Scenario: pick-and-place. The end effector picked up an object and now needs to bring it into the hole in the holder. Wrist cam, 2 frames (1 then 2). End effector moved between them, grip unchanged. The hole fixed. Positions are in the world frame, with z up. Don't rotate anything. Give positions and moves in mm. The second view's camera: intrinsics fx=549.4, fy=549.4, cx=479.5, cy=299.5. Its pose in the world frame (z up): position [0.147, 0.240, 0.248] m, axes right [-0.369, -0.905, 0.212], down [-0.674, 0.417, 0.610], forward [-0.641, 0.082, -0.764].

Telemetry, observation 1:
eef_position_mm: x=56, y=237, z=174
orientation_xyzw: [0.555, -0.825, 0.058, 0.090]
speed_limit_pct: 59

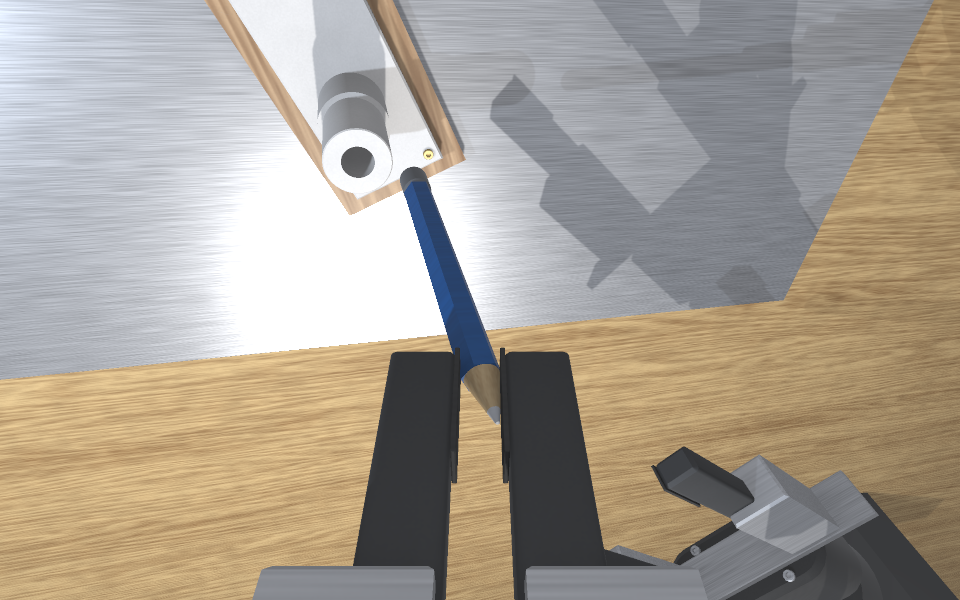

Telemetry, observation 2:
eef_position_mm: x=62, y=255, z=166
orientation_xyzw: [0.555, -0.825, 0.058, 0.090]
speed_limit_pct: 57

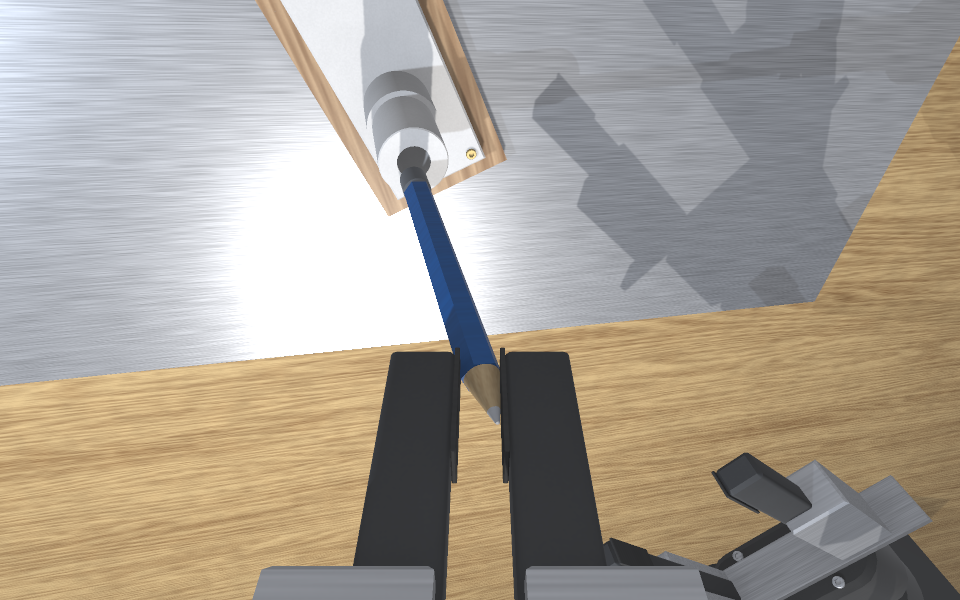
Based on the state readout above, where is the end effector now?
x=62, y=255, z=166

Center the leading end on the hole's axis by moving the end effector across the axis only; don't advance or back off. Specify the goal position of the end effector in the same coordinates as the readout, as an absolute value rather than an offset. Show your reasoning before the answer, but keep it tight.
Now at x=62, y=255, z=166
Move by x=4, y=-3, z=0
x: 62 + 4 = 66
y: 255 - 3 = 252
z: 166 + 0 = 166
Answer: x=66, y=252, z=166

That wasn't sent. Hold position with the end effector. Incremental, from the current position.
x=0, y=0, z=0

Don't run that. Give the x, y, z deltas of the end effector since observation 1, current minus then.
x=6, y=18, z=-8
